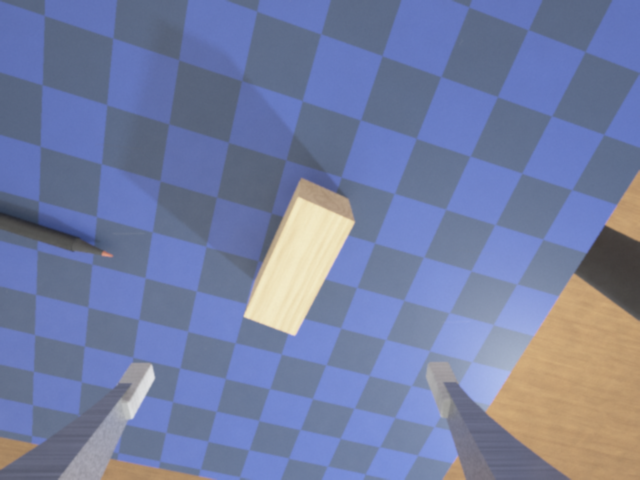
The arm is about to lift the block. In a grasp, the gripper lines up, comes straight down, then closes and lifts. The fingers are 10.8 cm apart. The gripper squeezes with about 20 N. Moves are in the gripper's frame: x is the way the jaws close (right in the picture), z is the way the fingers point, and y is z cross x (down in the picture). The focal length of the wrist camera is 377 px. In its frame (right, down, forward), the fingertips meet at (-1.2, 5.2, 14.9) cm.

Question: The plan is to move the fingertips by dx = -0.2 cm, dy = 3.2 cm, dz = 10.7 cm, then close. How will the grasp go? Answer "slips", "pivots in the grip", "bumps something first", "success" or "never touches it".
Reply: success

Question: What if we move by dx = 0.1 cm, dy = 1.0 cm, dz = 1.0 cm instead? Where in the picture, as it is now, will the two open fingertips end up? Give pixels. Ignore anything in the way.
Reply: (168, 373) and (419, 372)

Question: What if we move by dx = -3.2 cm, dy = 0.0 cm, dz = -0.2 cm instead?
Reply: (70, 373) and (347, 372)
